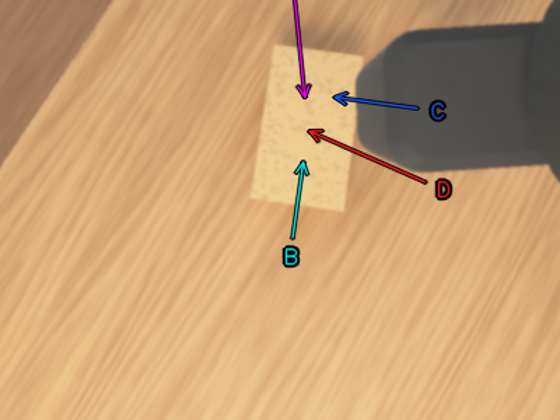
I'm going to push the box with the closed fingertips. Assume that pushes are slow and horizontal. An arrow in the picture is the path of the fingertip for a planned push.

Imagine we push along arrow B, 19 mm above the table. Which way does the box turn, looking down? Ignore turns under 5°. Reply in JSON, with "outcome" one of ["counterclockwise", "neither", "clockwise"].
{"outcome": "neither"}
